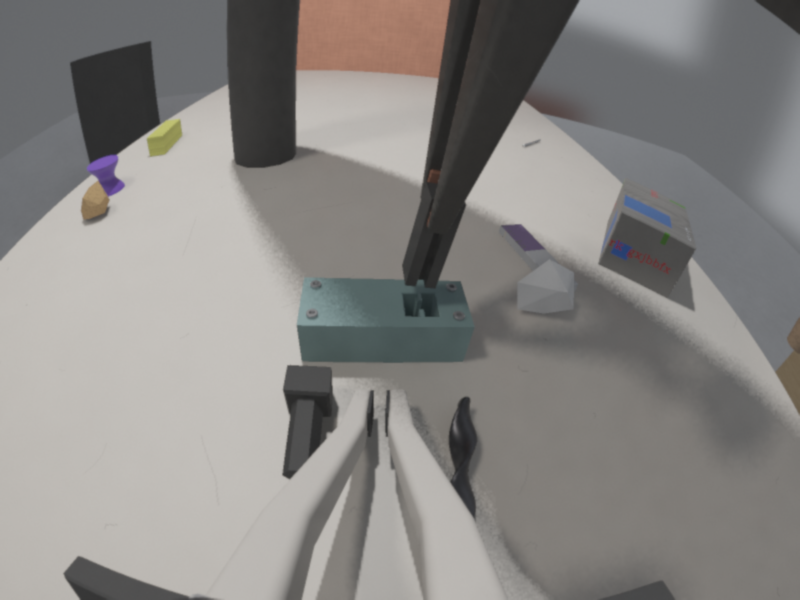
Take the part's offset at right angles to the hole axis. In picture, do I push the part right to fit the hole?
Yes
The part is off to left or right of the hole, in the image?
Left
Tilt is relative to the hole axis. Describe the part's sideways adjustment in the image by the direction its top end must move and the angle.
Left, 7°
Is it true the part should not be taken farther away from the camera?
Yes
